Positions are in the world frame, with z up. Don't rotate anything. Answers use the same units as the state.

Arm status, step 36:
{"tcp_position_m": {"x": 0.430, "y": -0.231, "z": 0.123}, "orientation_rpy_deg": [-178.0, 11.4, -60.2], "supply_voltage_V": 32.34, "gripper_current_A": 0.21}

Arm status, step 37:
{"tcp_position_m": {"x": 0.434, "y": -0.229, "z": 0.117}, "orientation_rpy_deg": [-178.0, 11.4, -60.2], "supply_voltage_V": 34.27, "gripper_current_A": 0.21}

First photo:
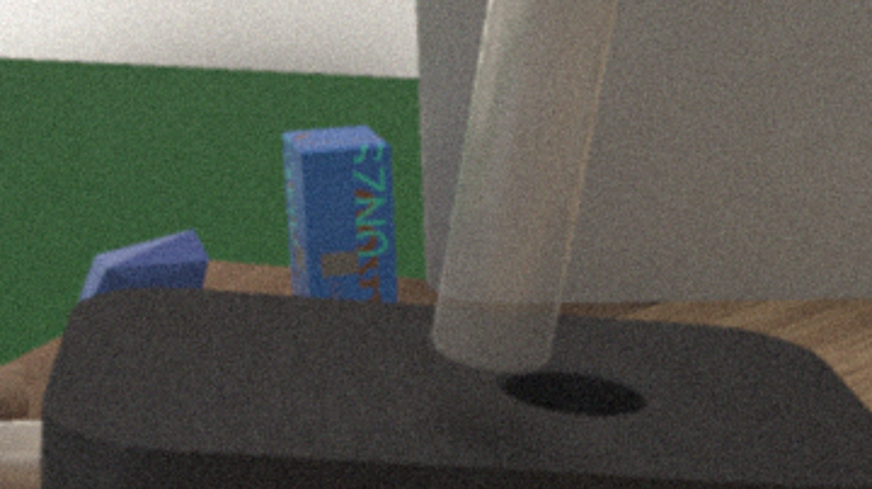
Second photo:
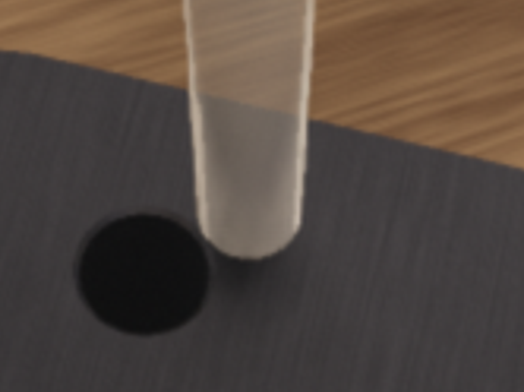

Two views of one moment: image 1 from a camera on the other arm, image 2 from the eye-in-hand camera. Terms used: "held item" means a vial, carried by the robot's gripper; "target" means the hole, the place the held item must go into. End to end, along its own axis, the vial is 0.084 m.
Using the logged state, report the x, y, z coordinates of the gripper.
{"x": 0.434, "y": -0.229, "z": 0.117}
